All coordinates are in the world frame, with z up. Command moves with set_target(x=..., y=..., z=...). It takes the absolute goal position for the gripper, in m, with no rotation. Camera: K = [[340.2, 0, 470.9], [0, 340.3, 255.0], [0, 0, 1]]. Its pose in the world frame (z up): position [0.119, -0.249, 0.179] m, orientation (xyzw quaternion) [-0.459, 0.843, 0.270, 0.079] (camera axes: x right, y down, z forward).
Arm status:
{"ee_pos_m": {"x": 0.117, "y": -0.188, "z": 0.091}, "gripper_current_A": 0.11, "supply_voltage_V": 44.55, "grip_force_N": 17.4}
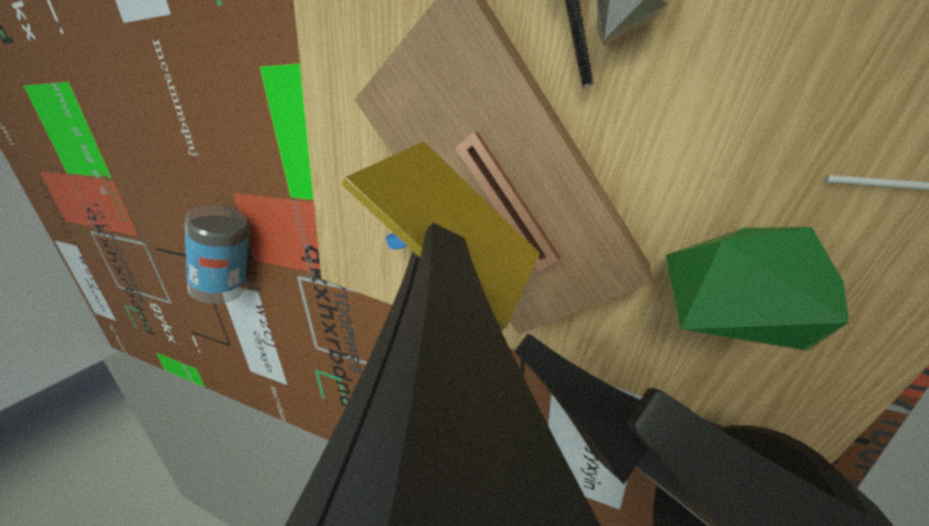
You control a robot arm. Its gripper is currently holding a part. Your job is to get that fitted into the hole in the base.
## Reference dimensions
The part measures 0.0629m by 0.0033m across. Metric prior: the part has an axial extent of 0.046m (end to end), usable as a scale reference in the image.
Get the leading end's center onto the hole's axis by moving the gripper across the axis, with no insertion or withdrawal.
set_target(x=0.108, y=-0.185, z=0.091)

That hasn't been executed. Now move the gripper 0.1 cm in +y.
set_target(x=0.117, y=-0.187, z=0.091)
